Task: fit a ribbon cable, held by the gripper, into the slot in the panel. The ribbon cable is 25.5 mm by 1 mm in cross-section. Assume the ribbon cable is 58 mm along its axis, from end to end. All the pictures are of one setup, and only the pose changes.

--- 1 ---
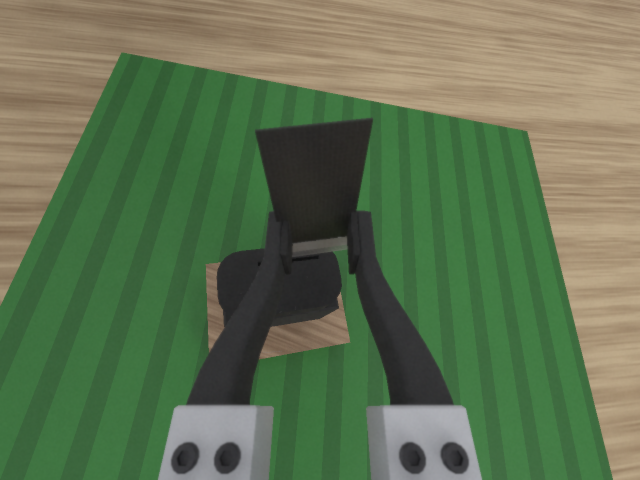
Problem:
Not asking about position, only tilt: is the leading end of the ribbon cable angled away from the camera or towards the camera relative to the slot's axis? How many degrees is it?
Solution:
7° towards
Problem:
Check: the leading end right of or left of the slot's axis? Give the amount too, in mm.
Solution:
9.5 mm right
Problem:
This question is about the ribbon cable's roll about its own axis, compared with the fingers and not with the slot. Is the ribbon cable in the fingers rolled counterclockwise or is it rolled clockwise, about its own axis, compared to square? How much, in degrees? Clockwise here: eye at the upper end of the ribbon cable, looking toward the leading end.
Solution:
9° counterclockwise
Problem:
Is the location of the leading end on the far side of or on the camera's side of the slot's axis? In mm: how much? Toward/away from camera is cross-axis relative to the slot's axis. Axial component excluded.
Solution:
3.5 mm to the far side
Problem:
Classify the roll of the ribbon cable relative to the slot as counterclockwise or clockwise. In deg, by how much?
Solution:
1° clockwise

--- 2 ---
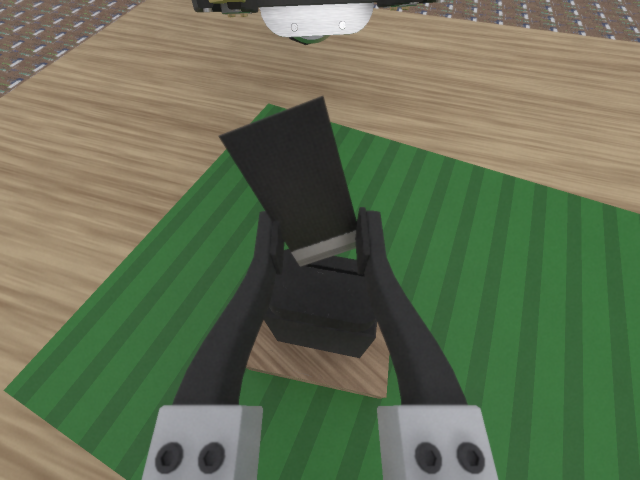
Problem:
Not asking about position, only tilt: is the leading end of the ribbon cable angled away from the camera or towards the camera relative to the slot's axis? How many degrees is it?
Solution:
5° towards
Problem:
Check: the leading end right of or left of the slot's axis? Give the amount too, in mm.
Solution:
2.8 mm left
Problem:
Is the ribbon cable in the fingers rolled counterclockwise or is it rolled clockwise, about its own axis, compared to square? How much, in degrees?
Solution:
11° counterclockwise
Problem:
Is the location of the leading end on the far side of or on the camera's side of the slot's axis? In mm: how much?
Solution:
0.5 mm to the camera's side
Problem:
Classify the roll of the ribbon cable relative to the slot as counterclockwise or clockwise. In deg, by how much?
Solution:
23° counterclockwise

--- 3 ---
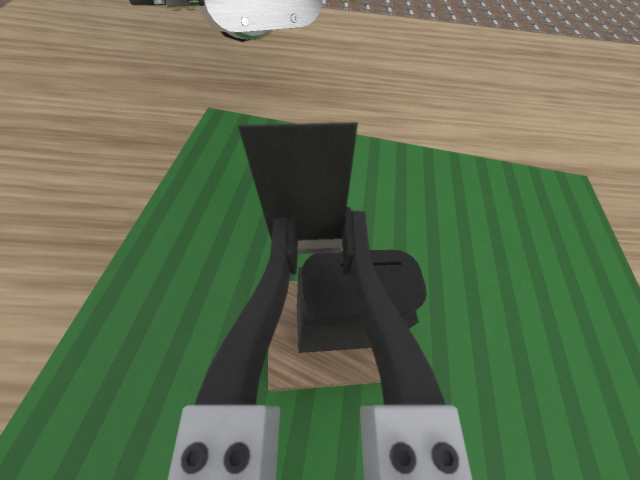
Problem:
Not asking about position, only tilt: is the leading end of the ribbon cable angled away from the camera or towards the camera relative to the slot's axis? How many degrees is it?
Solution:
2° away
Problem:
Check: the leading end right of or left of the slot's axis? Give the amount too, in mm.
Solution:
25.7 mm left
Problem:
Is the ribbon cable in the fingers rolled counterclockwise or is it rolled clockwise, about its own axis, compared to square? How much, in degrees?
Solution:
2° counterclockwise
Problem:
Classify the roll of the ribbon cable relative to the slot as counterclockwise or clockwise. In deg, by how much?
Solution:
2° clockwise

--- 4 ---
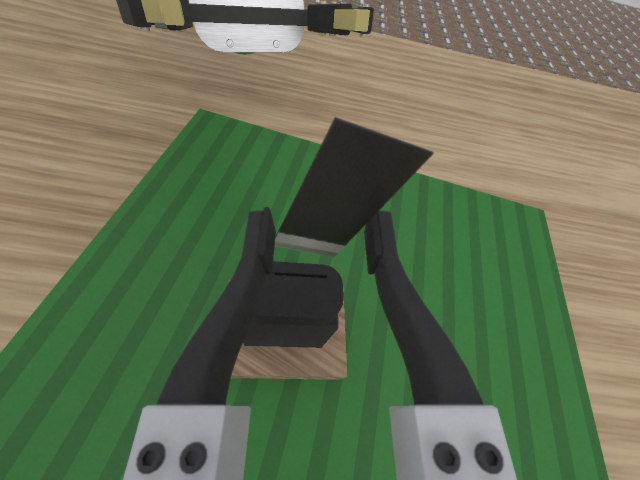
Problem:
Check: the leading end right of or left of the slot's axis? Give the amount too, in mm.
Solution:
1.2 mm left
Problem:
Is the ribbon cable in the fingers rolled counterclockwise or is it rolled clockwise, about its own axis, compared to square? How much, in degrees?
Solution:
0°
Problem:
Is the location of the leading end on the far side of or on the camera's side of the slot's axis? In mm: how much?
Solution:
4.0 mm to the camera's side
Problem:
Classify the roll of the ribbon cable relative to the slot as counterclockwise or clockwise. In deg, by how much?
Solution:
0°

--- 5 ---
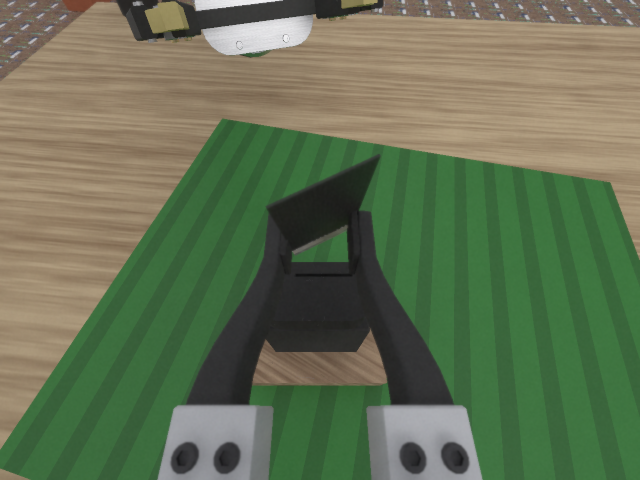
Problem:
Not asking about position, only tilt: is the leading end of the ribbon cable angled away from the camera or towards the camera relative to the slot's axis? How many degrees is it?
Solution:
19° away
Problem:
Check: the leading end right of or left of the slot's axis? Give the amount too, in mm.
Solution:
0.6 mm left
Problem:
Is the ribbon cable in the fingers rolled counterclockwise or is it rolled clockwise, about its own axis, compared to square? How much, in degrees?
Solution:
26° counterclockwise
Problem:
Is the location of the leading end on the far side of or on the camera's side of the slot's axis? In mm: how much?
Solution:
5.9 mm to the far side
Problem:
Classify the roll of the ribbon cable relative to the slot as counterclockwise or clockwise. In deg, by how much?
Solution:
26° counterclockwise

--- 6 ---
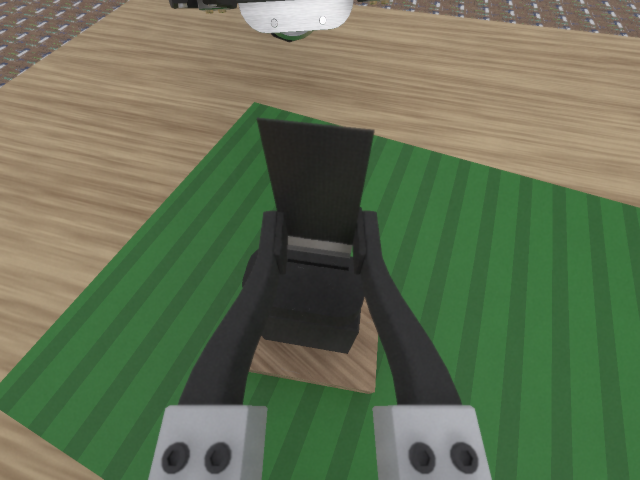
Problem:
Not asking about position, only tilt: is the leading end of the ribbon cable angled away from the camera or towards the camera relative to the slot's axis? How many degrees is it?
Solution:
0°
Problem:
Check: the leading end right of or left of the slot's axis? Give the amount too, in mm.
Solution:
0.0 mm
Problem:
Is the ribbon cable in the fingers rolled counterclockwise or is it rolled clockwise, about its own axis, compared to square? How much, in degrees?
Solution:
9° clockwise
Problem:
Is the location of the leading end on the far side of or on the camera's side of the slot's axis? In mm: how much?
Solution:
0.1 mm to the far side
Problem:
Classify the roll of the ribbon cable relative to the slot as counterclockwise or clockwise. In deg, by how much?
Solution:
0°
